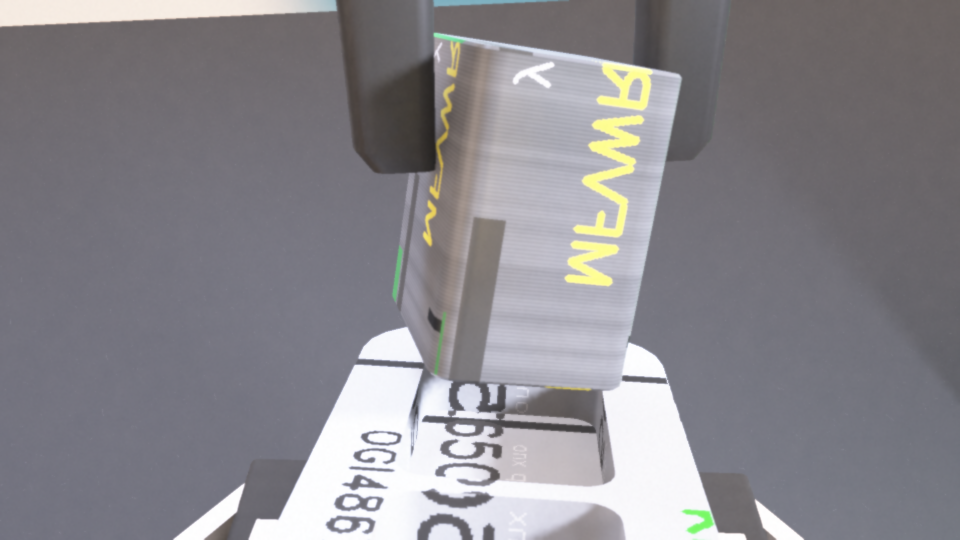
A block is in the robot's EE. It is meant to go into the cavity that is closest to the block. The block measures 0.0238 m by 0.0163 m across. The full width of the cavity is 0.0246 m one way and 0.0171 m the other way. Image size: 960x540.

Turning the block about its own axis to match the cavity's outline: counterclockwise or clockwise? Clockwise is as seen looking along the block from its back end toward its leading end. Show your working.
Across its leading end, its midline runs from [407, 330] to [581, 344]
Matched to the cavity, that would run from [406, 323] to [585, 352]
So it's rolled about 16° counterclockwise
Final answer: clockwise
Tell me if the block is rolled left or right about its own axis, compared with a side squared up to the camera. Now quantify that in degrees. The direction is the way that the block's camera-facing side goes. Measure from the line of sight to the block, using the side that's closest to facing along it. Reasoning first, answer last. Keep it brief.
Across its leading end, its midline runs from [407, 330] to [581, 344]
Square to the camera, that would run from [406, 322] to [585, 352]
So it's rolled about 17° right
Final answer: 17° right
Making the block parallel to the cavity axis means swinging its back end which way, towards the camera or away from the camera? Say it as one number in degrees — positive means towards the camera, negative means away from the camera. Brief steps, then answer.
Leading end at [496, 337]
20 mm back along its center line: [532, 115]
If it were straight, that would be at [507, 114]
The difference has a component of 1.2 px away from the camera
At about 1.45 px/mm, that's 1.2 / 1.45 = 0.8 mm
Its back end leans asin(0.8 / 20) = 2° that way, so its leading end points towards the camera
Final answer: 2
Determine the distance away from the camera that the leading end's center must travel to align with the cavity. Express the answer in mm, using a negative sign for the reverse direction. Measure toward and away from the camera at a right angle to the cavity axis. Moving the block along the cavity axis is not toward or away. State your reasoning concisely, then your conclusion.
Leading end at [496, 337], cavity at [508, 413]
Gap along the axis ≈ 5.4 mm
Pushed straight in, it lands at [493, 393]
Its miss has a component of 19.4 px away from the camera
Scale that way ≈ 4.54 px/mm
Offset = 19.4 / 4.54 = 4.3 mm
Final answer: -4.3
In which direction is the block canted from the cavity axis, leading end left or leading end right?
left
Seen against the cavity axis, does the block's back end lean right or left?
right
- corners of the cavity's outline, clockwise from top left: [426, 356], [598, 367], [618, 489], [390, 473]
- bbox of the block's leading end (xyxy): [389, 291, 627, 394]
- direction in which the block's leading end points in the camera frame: [-0.15, 0.96, 0.24]
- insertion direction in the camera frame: [-0.04, 0.96, 0.28]
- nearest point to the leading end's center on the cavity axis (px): [512, 355]
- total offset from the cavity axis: 4.5 mm
